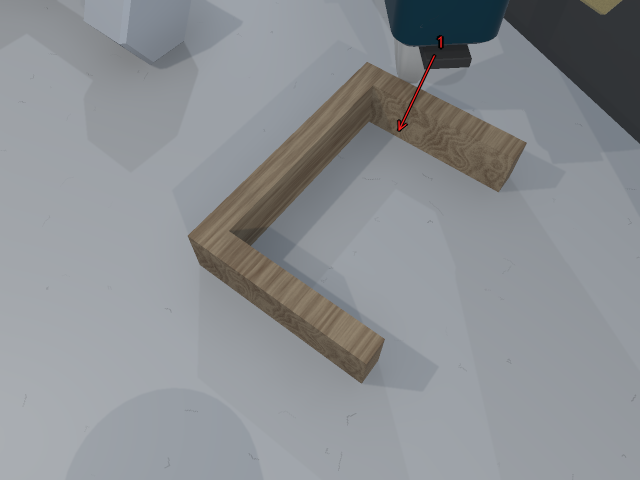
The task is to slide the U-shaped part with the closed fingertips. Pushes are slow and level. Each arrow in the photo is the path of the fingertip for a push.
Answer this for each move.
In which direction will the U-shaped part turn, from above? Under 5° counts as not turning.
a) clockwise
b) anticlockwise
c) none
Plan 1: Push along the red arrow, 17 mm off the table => c
